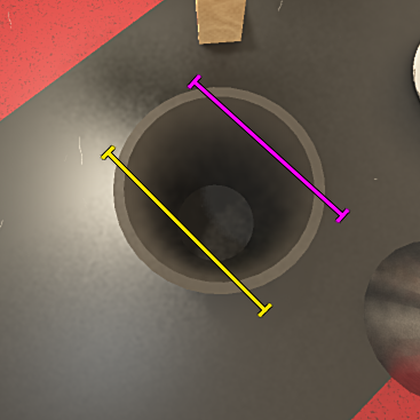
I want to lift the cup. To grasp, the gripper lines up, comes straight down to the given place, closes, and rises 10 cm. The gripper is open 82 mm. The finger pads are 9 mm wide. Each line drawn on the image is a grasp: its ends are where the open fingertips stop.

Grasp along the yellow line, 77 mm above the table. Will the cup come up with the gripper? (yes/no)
yes
